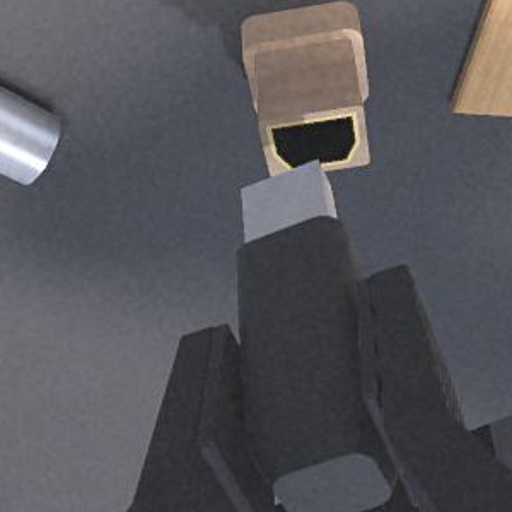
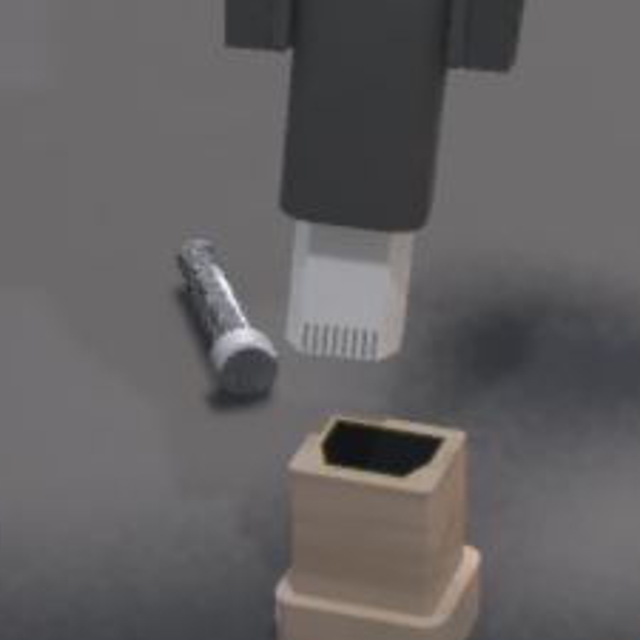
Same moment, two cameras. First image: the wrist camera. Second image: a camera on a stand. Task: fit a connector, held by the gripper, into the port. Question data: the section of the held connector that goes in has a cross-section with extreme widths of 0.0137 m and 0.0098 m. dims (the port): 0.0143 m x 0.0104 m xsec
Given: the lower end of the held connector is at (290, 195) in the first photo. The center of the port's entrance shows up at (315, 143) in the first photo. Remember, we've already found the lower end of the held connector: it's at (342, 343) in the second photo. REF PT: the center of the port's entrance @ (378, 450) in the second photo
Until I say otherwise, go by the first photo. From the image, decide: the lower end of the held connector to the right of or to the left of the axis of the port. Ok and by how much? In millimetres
left, 5.2 mm
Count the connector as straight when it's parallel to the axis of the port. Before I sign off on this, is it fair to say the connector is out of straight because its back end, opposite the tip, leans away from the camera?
No
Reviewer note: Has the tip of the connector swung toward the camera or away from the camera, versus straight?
The tip has swung 10.3° away from the camera.
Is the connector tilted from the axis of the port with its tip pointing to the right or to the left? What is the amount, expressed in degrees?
left, 2.1 degrees
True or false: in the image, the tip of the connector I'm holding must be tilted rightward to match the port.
True
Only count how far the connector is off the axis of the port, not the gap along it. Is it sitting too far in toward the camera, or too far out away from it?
Too far in toward the camera
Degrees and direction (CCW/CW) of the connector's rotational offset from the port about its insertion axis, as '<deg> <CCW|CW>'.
12.6 CCW
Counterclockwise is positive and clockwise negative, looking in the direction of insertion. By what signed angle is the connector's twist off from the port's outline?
+12.6°
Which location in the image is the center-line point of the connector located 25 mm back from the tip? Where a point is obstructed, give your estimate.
(304, 296)
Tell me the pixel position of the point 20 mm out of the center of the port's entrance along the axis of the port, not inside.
(325, 228)
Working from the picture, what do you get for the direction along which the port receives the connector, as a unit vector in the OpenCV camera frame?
[-0.07, -0.77, 0.63]
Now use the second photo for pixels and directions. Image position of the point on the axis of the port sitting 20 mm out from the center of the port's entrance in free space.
(376, 308)
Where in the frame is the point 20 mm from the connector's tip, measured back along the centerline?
(358, 187)
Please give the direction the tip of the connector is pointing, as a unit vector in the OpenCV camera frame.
[-0.14, 0.94, 0.32]
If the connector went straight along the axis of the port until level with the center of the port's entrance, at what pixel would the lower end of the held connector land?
(344, 435)
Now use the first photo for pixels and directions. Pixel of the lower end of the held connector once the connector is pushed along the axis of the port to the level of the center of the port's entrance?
(285, 140)
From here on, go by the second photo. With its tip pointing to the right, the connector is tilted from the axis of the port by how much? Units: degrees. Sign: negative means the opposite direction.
-6.0
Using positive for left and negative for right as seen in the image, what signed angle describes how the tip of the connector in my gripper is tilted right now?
6.0°
